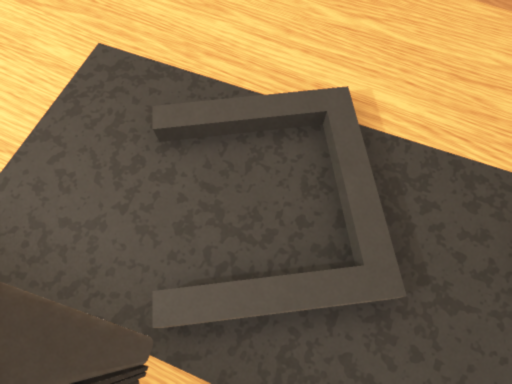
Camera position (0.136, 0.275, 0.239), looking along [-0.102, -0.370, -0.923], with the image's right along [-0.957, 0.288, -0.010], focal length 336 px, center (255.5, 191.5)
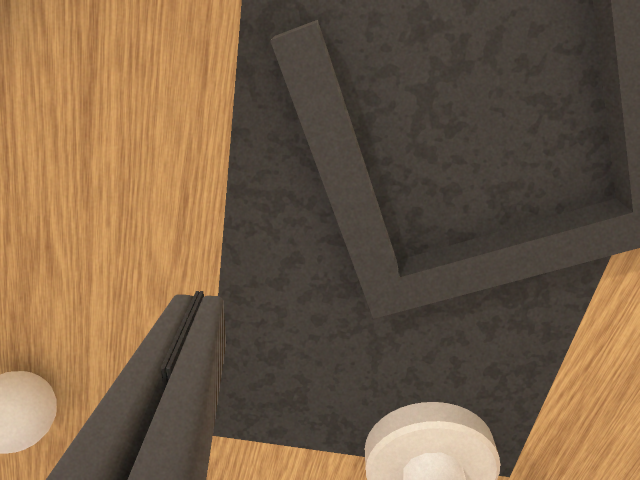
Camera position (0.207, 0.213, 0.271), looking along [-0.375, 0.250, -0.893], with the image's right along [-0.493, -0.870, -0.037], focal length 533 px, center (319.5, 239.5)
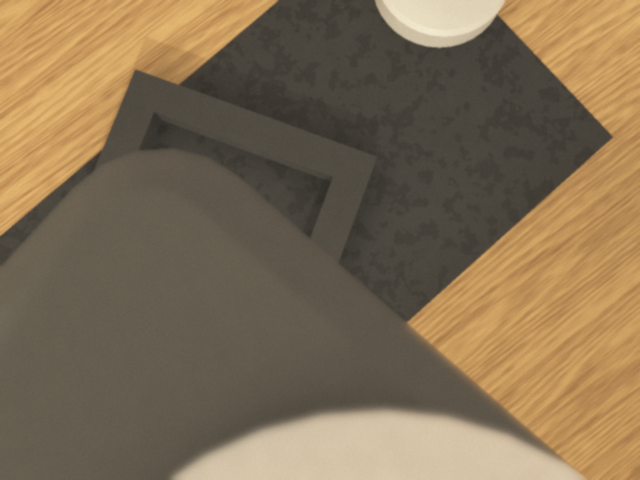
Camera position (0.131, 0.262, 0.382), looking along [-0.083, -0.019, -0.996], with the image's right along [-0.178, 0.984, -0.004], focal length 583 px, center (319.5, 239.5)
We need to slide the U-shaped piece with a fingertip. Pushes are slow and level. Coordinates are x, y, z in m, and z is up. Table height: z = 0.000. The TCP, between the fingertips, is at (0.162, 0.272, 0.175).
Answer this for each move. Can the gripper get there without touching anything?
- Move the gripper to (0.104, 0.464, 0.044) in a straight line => Yes
